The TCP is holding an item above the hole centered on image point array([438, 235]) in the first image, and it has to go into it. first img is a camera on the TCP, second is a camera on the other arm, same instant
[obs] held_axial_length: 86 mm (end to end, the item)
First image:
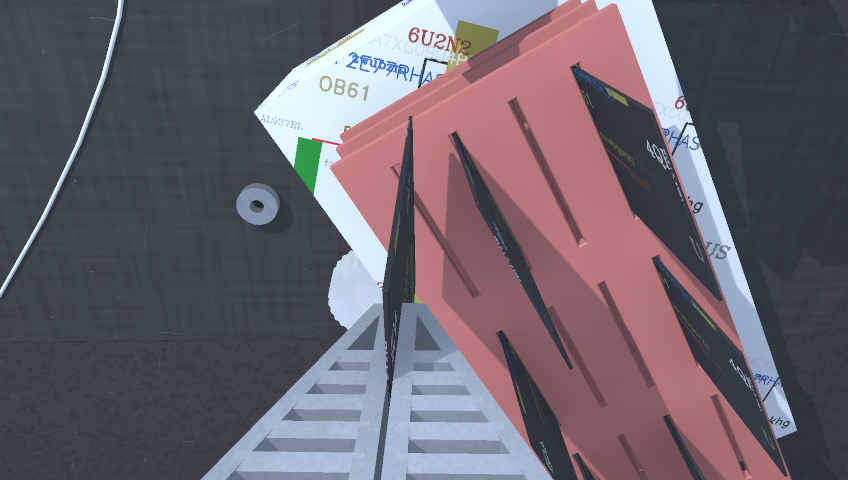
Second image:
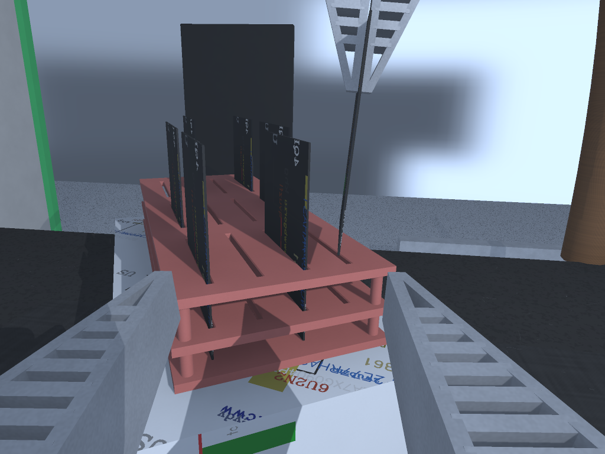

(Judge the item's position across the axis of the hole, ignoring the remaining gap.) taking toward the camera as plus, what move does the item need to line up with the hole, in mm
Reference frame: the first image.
-16 mm

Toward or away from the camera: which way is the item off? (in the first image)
Toward the camera

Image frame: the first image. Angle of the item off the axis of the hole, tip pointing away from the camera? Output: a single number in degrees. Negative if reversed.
-1

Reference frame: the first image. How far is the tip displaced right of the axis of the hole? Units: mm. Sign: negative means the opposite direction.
-7

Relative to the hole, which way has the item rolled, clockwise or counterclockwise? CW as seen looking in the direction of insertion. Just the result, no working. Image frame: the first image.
Clockwise

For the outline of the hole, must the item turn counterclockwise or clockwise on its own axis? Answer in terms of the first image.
Counterclockwise

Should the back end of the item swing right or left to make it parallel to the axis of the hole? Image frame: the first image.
Right

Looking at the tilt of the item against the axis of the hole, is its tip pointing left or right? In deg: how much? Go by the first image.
Right, 4°

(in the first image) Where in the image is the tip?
(412, 204)

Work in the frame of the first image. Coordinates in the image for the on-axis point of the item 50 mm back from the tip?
(403, 300)

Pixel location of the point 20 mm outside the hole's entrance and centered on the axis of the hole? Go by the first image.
(443, 265)

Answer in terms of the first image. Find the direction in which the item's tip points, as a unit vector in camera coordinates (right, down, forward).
[0.02, -0.48, 0.88]

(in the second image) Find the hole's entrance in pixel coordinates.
(321, 242)

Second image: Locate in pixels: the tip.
(339, 235)

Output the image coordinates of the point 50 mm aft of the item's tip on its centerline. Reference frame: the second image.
(354, 120)

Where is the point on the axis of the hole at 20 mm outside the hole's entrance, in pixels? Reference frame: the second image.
(323, 202)

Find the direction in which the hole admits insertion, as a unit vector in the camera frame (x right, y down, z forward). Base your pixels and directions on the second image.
[-0.02, 0.96, 0.30]

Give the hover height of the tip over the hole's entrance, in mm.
9 mm

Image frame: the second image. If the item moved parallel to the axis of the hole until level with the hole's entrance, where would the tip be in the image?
(338, 255)

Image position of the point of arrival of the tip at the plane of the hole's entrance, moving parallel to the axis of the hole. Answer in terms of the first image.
(411, 192)

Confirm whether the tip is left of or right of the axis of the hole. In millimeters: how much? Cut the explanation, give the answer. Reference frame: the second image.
Right, 8 mm

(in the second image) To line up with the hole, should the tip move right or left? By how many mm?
Left, 8 mm

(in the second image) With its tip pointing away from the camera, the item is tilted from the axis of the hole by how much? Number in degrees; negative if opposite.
-2

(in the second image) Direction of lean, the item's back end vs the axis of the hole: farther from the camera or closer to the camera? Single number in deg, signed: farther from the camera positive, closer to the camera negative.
+2
